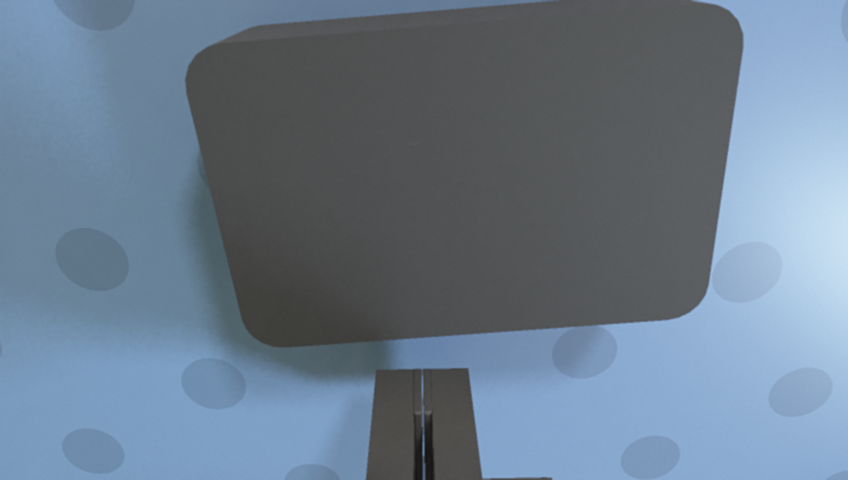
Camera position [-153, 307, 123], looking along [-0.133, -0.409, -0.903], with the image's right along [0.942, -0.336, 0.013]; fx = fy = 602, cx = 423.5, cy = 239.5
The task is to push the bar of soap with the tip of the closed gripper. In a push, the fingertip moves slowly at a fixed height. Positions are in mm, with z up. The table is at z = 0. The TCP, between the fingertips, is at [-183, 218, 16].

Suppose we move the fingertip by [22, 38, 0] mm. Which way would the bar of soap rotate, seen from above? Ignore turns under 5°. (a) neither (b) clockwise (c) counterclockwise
a
